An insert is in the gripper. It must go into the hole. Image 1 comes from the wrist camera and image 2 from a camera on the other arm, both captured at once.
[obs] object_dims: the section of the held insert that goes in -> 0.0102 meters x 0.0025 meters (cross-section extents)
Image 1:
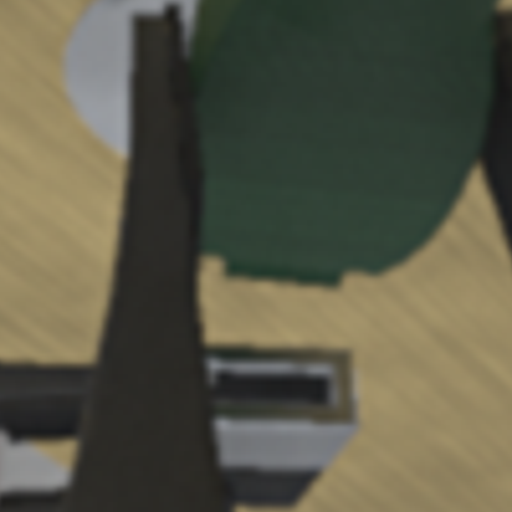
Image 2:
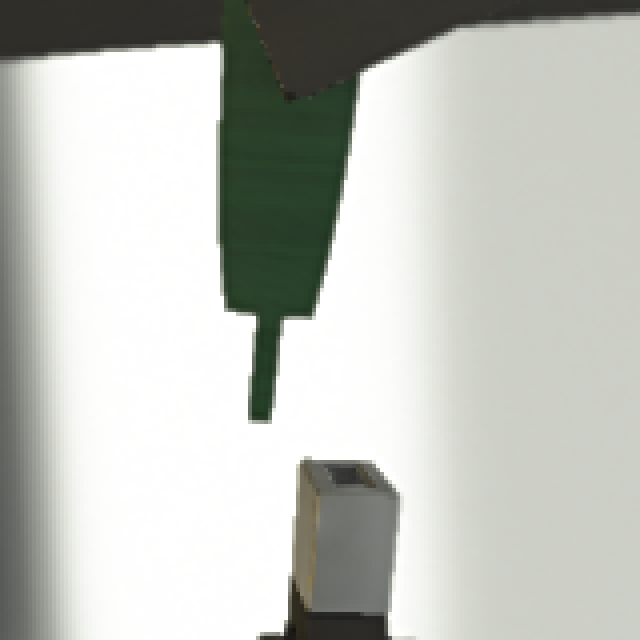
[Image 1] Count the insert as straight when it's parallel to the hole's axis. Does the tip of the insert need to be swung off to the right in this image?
No.
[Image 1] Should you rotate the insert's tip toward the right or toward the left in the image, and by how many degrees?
Toward the left, 8°
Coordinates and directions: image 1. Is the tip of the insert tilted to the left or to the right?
The tip is tilted to the right.
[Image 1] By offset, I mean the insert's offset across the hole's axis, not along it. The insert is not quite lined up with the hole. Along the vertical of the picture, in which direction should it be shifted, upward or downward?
Downward
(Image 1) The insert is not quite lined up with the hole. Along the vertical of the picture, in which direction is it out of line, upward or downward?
Upward
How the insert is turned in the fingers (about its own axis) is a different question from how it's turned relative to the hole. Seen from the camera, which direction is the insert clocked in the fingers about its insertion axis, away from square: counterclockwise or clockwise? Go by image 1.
clockwise
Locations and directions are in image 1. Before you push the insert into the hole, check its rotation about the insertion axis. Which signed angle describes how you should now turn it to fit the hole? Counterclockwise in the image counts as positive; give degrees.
+7°
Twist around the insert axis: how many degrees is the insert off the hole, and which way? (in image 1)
7°, clockwise
